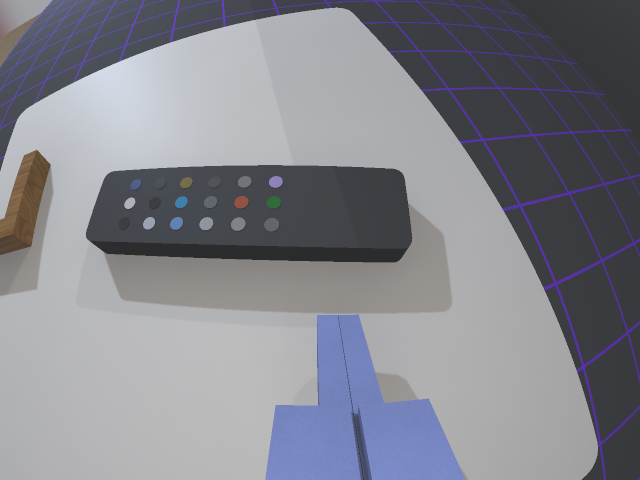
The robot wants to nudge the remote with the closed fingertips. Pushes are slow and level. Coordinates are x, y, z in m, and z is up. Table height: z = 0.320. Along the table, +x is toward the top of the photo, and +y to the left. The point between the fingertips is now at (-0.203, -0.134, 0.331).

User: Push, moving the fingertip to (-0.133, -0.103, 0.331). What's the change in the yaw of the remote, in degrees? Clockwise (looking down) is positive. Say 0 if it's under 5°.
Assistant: -21
